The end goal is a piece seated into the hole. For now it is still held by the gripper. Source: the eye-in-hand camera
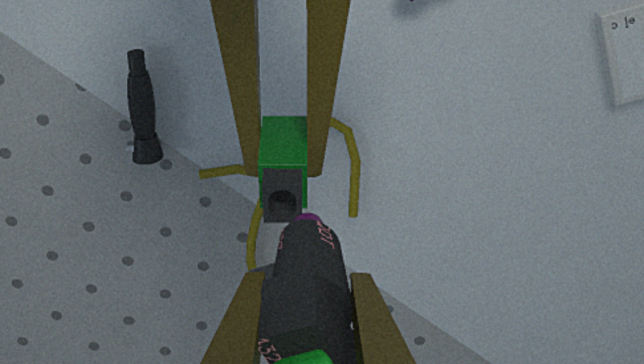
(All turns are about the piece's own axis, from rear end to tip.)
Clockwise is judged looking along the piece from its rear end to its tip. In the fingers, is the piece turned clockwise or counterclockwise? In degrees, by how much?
22.9 deg counterclockwise
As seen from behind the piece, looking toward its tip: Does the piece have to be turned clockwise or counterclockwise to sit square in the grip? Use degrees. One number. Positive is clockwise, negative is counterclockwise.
22.9
